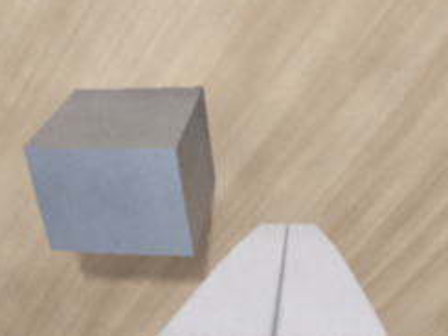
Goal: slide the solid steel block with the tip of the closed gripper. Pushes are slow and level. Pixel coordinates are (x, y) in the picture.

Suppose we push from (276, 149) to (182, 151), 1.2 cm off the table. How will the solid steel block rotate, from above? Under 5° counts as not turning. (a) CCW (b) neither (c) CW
b
